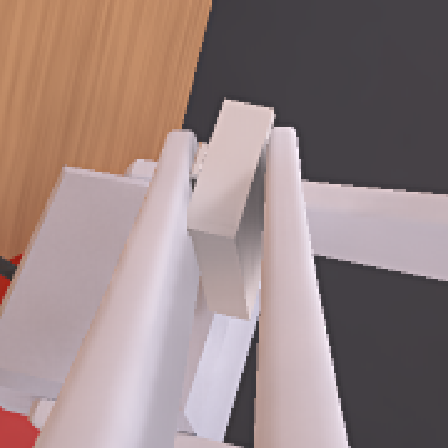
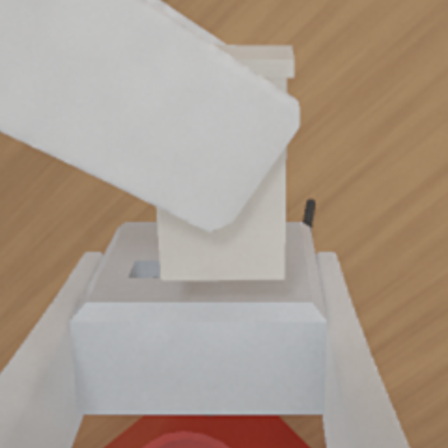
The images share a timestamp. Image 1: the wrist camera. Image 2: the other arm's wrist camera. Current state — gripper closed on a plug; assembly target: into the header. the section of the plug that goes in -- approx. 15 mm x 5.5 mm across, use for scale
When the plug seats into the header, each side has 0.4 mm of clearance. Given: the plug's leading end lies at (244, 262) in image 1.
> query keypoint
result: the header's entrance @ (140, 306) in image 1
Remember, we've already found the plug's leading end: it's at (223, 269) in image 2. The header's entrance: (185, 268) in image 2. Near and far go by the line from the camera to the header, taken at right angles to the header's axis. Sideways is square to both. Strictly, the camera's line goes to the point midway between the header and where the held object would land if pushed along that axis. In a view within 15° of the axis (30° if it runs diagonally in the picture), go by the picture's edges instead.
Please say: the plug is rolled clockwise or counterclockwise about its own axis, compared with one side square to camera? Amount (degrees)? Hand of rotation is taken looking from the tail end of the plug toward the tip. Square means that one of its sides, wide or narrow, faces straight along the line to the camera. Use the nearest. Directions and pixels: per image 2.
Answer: clockwise, 2.9 degrees
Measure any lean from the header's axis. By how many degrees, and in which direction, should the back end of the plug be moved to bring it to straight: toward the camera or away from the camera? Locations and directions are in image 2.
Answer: 6.4°, away from the camera
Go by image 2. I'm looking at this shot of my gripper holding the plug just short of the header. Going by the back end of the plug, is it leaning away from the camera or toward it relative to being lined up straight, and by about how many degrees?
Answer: Toward the camera, 6.4°
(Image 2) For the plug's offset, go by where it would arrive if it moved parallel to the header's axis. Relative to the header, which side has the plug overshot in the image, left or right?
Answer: Right
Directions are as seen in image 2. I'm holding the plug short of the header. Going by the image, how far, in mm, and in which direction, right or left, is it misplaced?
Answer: 5.2 mm, right
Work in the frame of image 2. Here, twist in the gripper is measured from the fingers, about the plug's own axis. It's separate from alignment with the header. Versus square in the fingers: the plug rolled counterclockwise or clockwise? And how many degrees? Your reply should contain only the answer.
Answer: clockwise, 15.5 degrees
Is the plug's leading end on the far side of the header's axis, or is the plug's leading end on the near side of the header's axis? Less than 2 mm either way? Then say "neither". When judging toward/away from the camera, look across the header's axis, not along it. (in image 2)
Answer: near side
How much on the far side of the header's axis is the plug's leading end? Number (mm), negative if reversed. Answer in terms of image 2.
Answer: -15.2
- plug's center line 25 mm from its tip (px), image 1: (231, 176)
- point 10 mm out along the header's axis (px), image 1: (121, 277)
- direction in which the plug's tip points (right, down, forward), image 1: [0.02, 0.61, 0.79]
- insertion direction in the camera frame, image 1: [0.13, 0.63, 0.77]
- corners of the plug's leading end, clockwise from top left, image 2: (166, 259), (283, 258), (284, 281), (161, 282)
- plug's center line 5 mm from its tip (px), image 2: (222, 234)
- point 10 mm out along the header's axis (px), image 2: (183, 204)
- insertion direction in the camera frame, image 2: [0.00, 0.96, 0.29]
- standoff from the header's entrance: 6.6 mm
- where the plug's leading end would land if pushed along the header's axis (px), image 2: (224, 317)
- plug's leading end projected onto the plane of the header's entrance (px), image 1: (252, 282)
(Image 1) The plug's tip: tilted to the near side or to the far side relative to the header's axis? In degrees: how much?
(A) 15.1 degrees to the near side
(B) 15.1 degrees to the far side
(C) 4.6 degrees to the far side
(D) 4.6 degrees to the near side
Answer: C
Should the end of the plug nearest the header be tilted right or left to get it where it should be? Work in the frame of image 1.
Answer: right
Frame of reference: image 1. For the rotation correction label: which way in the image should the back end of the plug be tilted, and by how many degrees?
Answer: Left, 4.5°
